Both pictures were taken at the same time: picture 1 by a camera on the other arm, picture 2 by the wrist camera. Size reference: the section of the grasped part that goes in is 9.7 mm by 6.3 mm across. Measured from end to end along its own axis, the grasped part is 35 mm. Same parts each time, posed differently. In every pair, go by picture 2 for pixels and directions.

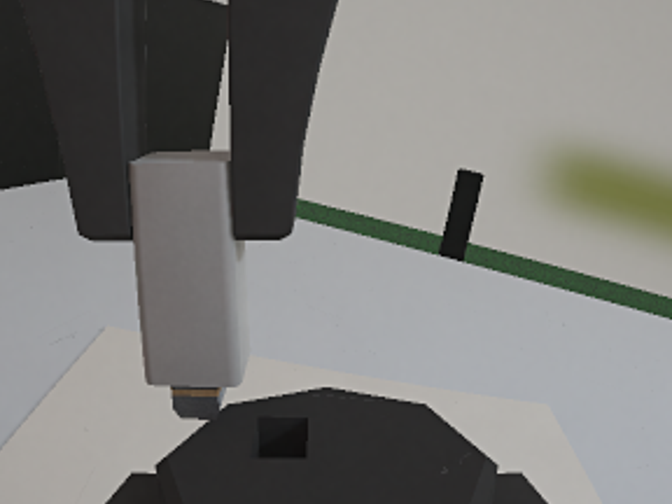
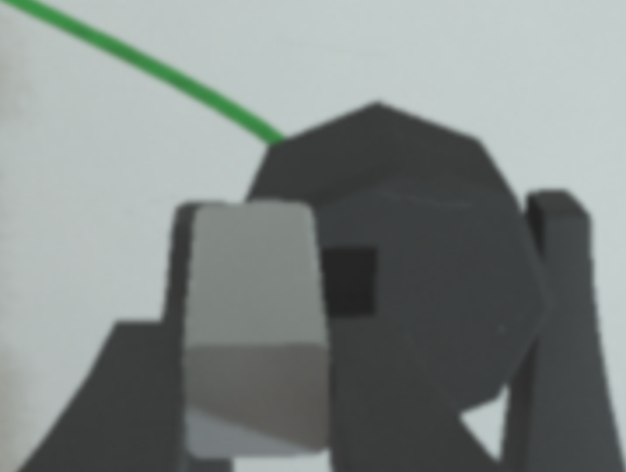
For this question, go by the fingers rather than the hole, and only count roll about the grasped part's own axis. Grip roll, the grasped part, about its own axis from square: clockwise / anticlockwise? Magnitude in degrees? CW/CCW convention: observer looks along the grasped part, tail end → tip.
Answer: 0 degrees
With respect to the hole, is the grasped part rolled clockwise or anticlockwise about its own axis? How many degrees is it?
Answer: 0 degrees
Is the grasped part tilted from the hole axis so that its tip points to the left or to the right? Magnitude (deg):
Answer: 0 degrees
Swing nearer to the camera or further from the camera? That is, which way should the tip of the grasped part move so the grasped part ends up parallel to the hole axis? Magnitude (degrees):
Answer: 0 degrees
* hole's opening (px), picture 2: [348, 283]

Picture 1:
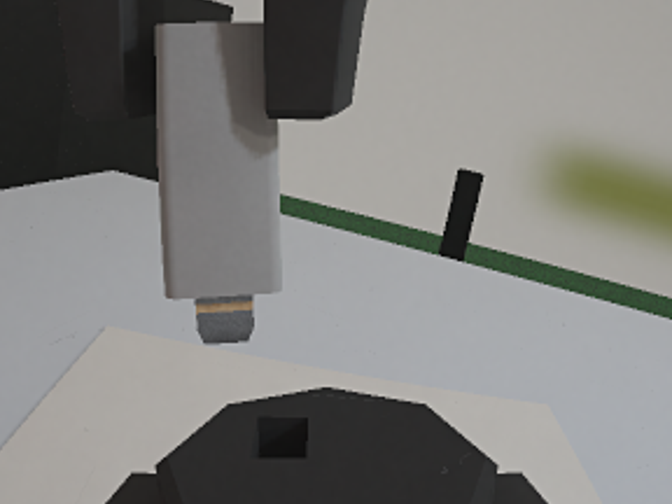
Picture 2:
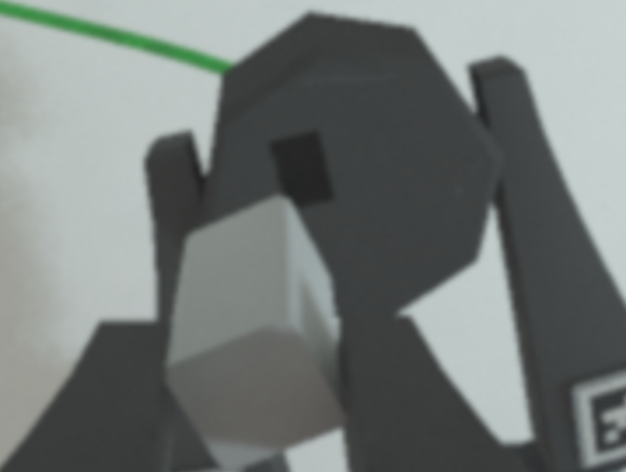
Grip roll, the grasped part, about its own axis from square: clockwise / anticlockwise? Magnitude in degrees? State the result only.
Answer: anticlockwise, 25 degrees
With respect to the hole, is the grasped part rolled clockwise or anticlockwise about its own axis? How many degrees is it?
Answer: anticlockwise, 12 degrees
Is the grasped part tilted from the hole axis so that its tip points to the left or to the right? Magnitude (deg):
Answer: right, 1 degree
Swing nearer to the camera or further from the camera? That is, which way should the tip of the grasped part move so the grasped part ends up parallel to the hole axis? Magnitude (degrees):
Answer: nearer, 1 degree
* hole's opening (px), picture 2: [301, 171]

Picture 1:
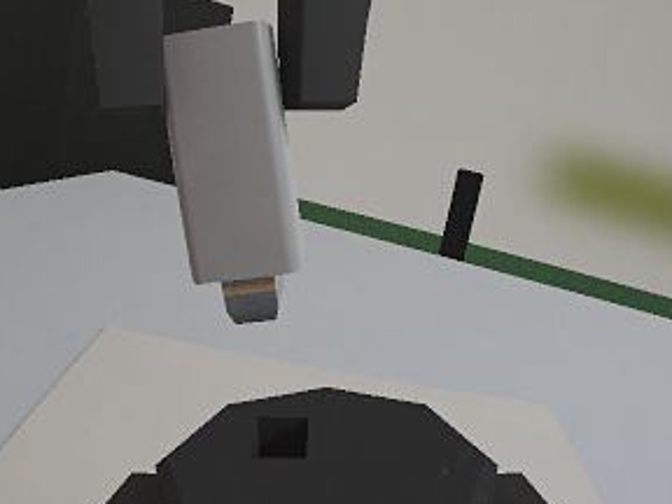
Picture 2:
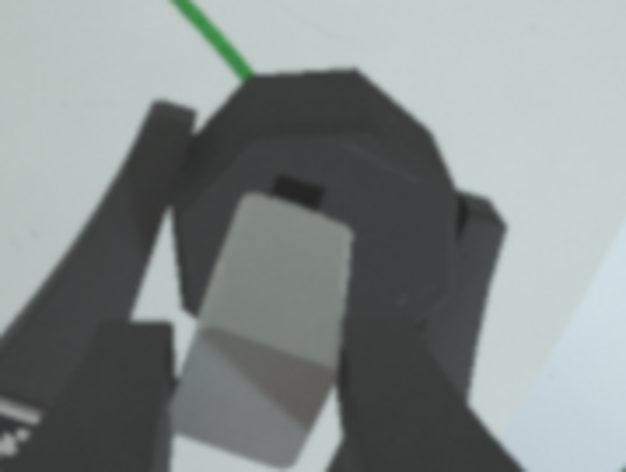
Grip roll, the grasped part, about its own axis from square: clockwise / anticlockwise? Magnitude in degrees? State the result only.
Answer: clockwise, 20 degrees
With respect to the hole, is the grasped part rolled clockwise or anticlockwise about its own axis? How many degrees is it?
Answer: 0 degrees
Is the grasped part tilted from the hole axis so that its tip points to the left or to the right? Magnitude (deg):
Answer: right, 7 degrees
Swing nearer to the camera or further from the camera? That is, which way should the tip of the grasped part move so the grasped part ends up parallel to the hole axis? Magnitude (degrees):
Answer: nearer, 3 degrees
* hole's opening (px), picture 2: [289, 213]

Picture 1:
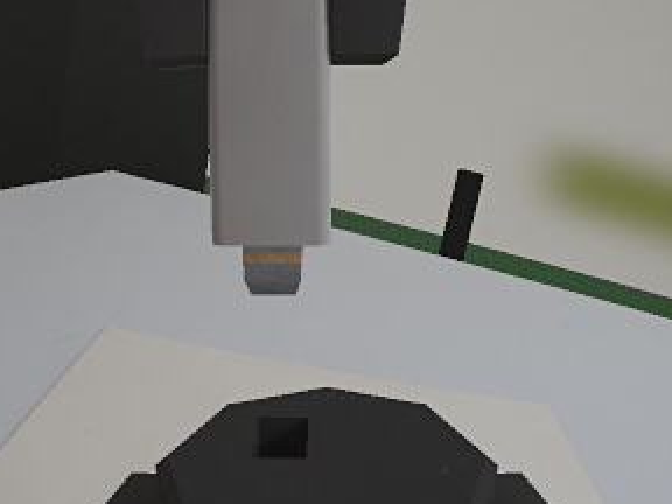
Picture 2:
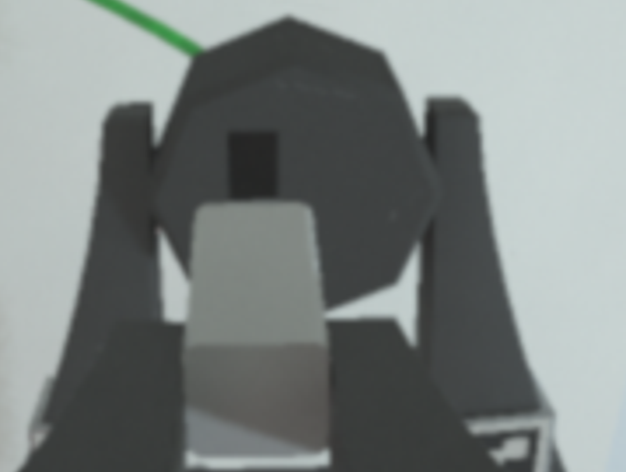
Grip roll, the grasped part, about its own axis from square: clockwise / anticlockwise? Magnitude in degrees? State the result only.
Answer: 0 degrees
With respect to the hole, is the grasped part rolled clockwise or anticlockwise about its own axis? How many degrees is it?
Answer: 0 degrees
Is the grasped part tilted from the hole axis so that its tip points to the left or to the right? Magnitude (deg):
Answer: 0 degrees
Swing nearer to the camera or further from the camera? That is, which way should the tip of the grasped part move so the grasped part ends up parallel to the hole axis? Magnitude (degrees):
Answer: 0 degrees
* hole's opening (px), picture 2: [252, 166]
